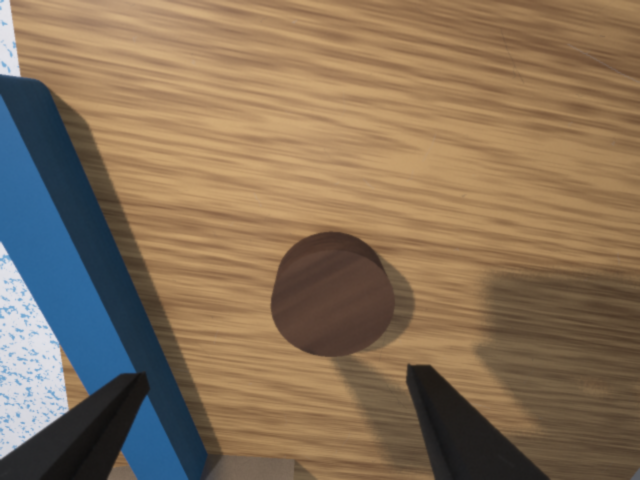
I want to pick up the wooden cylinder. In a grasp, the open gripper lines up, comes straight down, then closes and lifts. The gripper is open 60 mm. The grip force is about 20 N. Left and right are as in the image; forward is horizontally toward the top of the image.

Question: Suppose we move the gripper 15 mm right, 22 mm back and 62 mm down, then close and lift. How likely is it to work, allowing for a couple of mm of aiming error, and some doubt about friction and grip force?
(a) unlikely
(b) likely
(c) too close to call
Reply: b

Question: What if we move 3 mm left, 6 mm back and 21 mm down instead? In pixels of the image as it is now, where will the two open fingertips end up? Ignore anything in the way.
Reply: (175, 340) and (374, 334)

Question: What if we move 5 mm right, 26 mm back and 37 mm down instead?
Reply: (223, 356) and (385, 351)

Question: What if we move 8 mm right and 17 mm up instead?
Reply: (148, 450) and (475, 440)

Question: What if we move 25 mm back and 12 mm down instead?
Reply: (183, 414) and (387, 408)

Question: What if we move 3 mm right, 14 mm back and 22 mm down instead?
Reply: (201, 359) and (392, 354)
